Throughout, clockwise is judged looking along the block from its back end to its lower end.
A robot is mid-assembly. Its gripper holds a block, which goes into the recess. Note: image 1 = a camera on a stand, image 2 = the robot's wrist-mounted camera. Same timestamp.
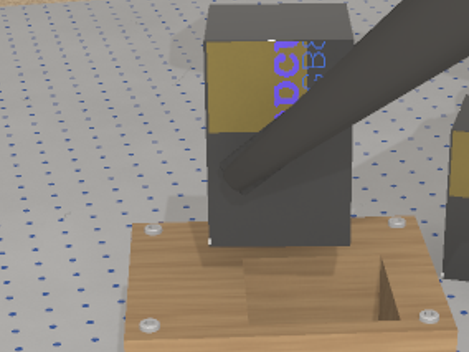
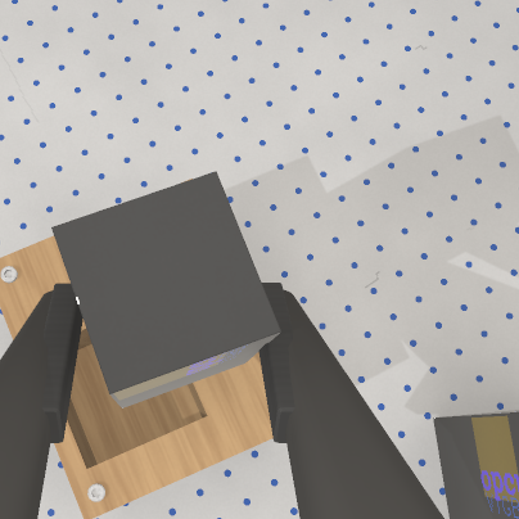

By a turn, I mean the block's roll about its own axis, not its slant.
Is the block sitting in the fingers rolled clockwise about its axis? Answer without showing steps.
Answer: No
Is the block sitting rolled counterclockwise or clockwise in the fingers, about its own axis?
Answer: Counterclockwise
